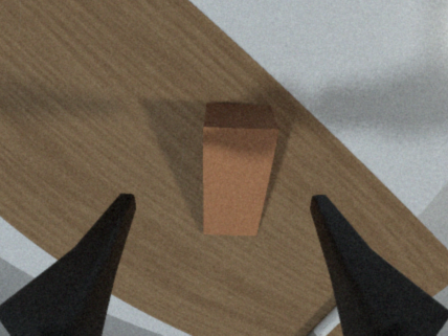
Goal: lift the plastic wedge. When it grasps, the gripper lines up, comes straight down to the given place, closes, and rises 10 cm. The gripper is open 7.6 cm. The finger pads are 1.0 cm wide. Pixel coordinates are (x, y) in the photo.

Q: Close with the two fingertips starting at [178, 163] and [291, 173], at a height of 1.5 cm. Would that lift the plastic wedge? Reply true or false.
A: true
